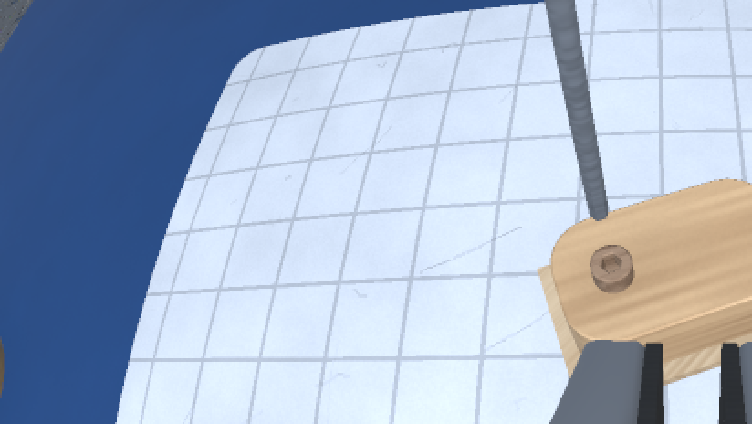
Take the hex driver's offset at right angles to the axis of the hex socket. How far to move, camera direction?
2 mm toward the camera.
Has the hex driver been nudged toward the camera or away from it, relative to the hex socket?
Away from it
